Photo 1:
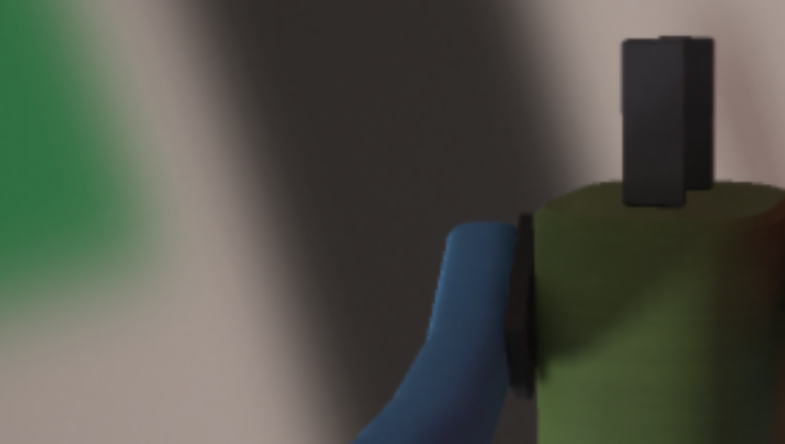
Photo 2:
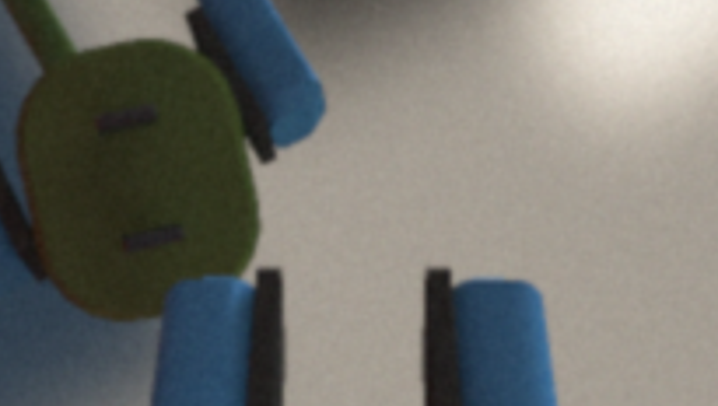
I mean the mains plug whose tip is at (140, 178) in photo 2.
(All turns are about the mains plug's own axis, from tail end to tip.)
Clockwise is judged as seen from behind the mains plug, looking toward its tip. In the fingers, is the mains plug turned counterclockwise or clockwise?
counterclockwise

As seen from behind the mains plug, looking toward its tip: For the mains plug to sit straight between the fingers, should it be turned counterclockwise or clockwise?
clockwise

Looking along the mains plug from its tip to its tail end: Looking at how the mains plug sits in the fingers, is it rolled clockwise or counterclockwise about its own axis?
clockwise

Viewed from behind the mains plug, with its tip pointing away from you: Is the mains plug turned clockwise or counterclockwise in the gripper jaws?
counterclockwise
